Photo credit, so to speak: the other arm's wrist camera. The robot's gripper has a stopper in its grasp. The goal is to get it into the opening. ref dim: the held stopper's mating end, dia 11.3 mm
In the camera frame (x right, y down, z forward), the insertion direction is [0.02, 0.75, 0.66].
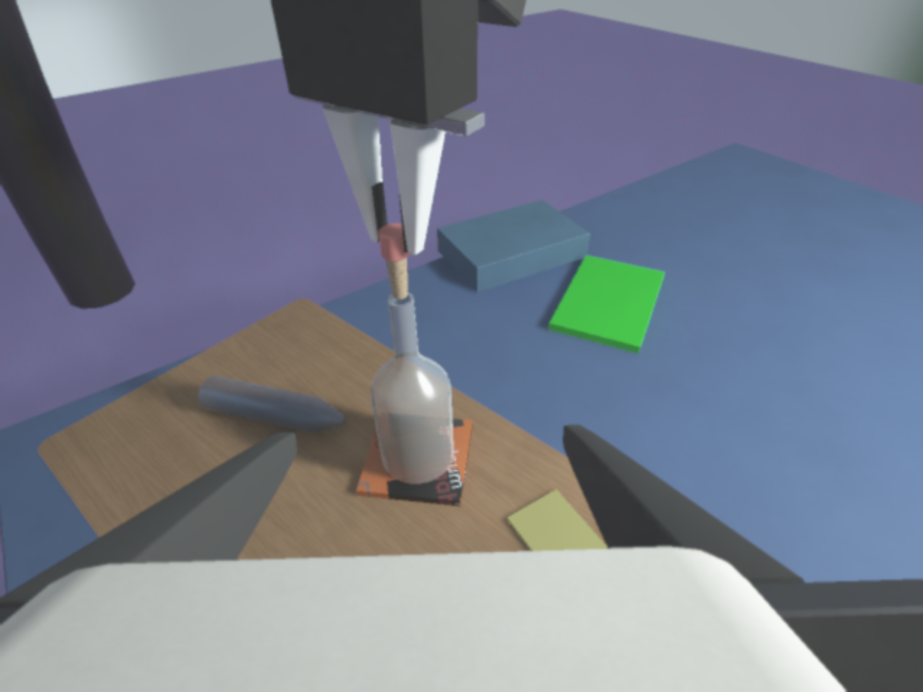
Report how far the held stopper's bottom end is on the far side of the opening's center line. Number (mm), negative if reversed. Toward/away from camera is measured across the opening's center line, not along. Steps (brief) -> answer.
Tip at (400, 294), opening at (400, 298)
Gap along the axis ≈ 3.0 mm
Pushed straight in, it lands at (400, 298)
Its miss has a component of 0.0 px farther from the camera
Scale that way ≈ 1.0 px/mm
Offset = 0.0 / 1.0 = 0.0 mm
=> 0.0
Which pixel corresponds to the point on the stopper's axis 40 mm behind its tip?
(393, 233)
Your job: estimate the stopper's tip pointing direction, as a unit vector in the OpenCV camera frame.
[0.02, 0.76, 0.65]
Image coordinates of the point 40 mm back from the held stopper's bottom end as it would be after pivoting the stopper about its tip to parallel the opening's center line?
(393, 234)
